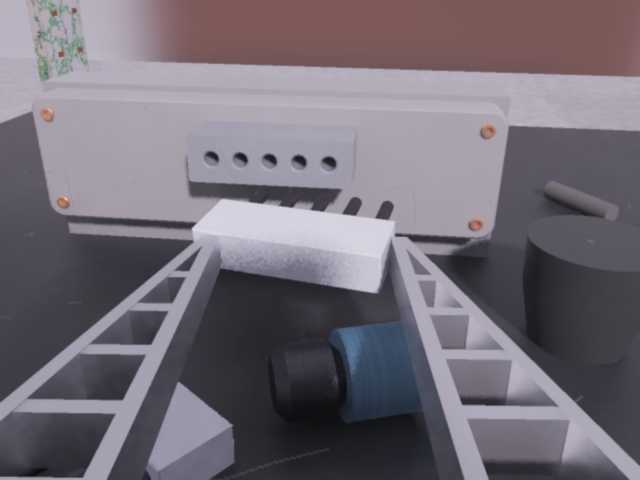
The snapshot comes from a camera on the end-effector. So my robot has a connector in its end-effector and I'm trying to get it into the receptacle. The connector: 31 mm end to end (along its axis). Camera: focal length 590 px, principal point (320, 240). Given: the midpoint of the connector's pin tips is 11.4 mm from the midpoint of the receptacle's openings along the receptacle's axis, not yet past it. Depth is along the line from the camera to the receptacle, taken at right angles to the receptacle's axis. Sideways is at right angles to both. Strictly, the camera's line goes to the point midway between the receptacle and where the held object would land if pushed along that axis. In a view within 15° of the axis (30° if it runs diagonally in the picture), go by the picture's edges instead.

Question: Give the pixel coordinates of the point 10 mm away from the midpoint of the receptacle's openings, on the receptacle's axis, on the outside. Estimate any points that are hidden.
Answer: (261, 173)

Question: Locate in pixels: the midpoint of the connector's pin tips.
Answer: (325, 198)

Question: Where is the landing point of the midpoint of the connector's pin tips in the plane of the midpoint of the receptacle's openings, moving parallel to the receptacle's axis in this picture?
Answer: (329, 183)

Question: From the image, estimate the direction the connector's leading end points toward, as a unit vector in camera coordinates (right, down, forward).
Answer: [0.29, -0.47, 0.83]

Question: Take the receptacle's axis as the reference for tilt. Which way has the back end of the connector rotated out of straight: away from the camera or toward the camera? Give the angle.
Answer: Away from the camera, 8.5°

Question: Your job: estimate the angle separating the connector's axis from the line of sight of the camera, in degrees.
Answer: 29.8°

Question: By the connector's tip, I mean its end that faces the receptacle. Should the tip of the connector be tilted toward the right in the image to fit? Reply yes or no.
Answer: no

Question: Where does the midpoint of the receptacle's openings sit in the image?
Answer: (269, 162)
